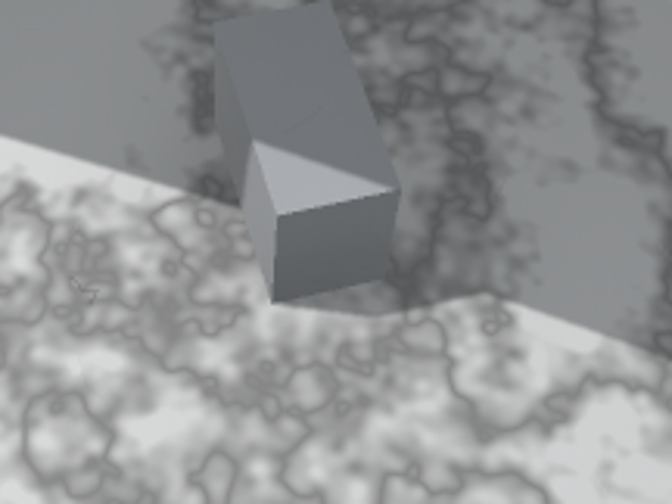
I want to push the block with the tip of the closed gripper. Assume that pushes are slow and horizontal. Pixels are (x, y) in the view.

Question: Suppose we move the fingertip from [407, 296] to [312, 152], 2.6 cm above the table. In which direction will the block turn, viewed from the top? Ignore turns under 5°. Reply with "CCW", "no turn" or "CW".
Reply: no turn
